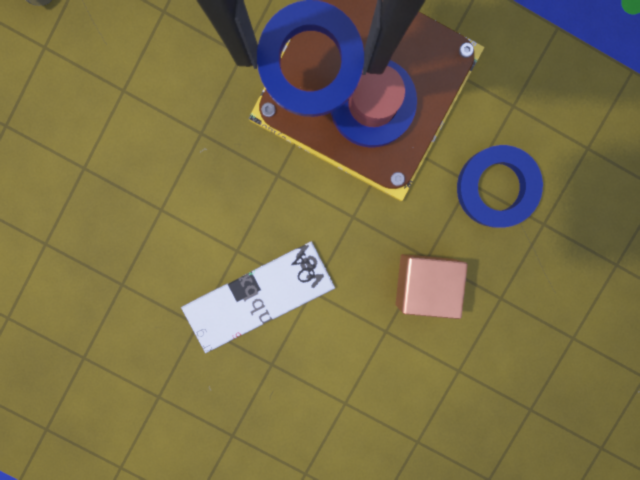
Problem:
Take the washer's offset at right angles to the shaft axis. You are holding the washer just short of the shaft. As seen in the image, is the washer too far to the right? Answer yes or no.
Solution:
No

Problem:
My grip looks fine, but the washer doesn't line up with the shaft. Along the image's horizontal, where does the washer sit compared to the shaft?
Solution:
To the left of it.

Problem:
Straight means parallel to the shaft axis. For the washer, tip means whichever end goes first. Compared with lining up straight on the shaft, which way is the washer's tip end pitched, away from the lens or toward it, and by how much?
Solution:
Away from the lens, 5.3°

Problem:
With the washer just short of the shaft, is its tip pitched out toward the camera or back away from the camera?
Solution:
Back away from the camera

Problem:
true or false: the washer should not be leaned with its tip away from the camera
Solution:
true
